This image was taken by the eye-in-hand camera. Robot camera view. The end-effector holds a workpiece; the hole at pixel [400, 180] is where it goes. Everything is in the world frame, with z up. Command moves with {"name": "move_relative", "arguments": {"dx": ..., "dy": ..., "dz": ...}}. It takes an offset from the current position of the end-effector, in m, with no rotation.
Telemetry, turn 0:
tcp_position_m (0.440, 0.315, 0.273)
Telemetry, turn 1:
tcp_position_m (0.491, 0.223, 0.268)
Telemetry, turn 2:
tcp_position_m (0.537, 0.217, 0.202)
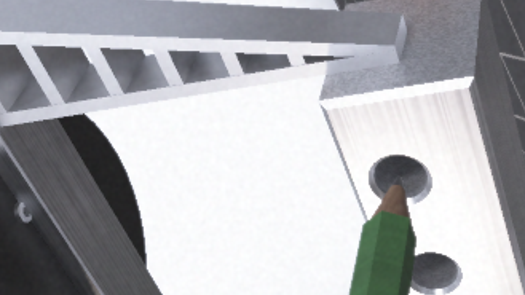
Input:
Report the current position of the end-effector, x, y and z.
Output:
(0.537, 0.217, 0.202)
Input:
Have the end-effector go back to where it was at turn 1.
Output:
{"name": "move_relative", "arguments": {"dx": -0.046, "dy": 0.006, "dz": 0.066}}
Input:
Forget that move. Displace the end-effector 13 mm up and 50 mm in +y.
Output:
{"name": "move_relative", "arguments": {"dx": 0.000, "dy": 0.050, "dz": 0.013}}
